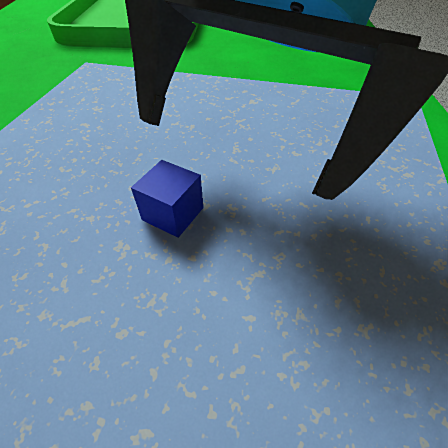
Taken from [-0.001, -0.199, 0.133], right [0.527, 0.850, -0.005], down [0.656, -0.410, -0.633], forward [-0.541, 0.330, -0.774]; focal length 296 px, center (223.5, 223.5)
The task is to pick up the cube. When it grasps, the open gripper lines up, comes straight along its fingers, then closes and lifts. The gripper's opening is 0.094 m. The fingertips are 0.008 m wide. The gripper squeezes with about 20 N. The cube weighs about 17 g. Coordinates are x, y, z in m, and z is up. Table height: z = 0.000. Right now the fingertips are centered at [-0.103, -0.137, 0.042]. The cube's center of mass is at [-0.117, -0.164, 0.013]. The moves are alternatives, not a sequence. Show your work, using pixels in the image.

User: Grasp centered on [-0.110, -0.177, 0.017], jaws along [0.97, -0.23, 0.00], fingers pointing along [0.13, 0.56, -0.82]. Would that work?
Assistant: Open fingertips: [140, 158] and [171, 288]
Their height above the table: 0.017 m
Way in: clear.
The fingers overlap it by 0.013 m from their tips.
They meet a corner or a slope.
That's too steep for friction to hold.
Answer: No.

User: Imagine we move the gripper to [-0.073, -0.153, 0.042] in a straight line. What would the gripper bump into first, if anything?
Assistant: Path of the gripper's tip: [224, 155] to [228, 204]
Height above the table: 0.042 m to 0.042 m
Nothing is in the way.
Answer: Nothing
